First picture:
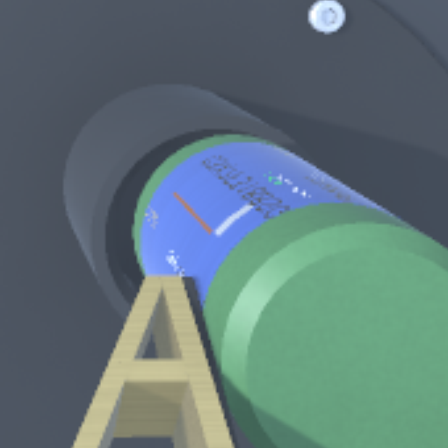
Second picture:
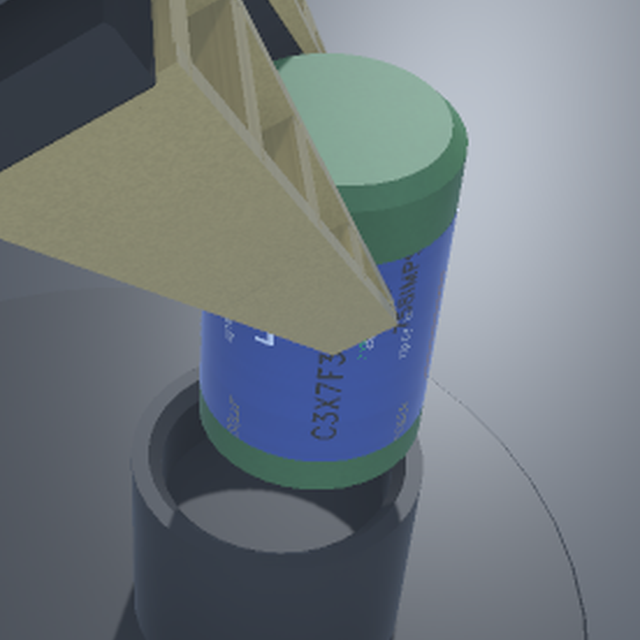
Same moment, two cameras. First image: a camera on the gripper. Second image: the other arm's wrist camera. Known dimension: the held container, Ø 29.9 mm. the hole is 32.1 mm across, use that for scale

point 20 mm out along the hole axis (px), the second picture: (286, 348)
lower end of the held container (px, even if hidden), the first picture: (226, 226)
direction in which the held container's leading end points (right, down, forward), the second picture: [-0.05, 0.72, 0.69]
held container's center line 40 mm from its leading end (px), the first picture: (333, 331)
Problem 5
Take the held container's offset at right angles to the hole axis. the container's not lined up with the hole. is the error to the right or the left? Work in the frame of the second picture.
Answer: to the right
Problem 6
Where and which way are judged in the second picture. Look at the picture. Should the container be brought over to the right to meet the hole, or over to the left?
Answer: left
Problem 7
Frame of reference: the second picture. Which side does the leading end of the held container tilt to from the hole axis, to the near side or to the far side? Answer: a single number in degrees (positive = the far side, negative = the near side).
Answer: 0.0
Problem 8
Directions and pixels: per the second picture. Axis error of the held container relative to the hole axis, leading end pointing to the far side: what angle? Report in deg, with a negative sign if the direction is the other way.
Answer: 0.0
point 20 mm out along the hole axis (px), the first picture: (255, 280)
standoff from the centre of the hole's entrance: 6.9 mm
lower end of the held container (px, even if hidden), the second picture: (308, 416)
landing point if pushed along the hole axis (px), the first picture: (213, 213)
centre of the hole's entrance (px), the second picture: (277, 452)
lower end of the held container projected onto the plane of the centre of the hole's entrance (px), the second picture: (305, 450)
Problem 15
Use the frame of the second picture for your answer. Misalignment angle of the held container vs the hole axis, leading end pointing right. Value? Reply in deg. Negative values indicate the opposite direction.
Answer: 0.0
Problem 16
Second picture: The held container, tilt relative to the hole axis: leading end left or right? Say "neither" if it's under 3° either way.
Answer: neither
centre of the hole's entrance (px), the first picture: (214, 236)
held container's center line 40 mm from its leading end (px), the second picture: (332, 179)
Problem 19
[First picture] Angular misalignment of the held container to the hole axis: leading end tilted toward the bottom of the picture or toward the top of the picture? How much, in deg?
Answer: 0.0°
